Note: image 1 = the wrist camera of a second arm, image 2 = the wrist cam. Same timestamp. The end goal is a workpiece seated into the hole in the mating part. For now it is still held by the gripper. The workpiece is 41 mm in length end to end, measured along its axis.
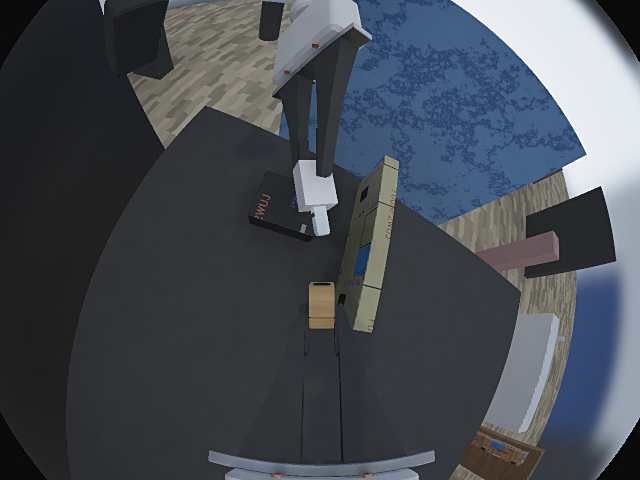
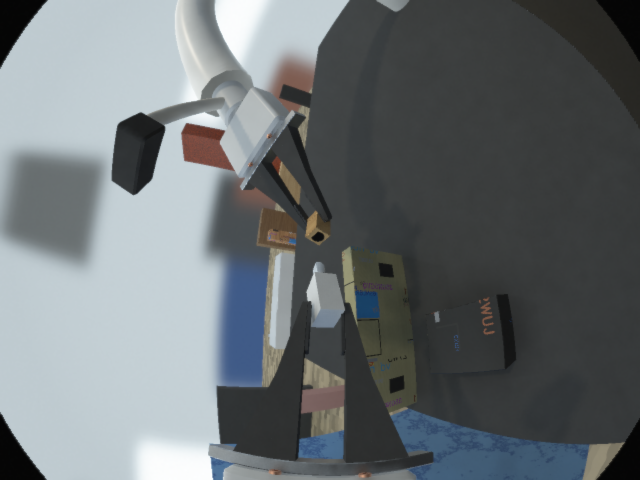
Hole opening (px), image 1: [321, 284]
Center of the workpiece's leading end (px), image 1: [322, 234]
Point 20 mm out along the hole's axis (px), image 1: [321, 247]
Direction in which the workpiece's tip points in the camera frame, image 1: [0.17, 0.98, -0.09]
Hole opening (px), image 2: [317, 236]
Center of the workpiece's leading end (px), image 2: [317, 265]
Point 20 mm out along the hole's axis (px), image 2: [316, 256]
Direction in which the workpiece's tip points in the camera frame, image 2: [-0.14, -0.62, 0.77]
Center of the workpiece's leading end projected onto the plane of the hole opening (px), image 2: [319, 238]
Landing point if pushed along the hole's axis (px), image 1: [322, 283]
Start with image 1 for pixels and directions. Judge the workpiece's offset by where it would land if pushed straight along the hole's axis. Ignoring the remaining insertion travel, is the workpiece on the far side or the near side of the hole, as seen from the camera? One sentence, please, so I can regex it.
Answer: It is on the far side.
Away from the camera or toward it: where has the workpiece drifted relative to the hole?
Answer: Away from it
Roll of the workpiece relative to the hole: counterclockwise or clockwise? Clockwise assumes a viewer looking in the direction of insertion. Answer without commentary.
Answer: Counterclockwise
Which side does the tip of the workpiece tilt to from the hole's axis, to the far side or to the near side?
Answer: Near side
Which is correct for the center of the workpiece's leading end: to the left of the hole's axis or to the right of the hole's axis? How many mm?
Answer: Right, 0.5 mm
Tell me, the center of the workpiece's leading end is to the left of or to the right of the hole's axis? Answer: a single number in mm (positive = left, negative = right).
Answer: -0.5
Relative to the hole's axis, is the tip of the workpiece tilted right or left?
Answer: Right
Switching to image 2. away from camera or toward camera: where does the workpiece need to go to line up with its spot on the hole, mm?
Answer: toward camera, 1.5 mm
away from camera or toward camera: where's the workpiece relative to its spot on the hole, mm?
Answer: away from camera, 1.5 mm
